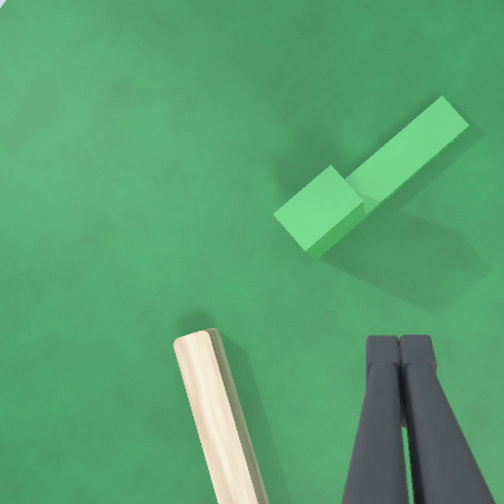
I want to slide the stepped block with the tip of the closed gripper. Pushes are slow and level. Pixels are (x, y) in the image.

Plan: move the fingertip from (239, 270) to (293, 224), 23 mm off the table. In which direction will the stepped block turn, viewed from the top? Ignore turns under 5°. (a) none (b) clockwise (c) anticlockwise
a
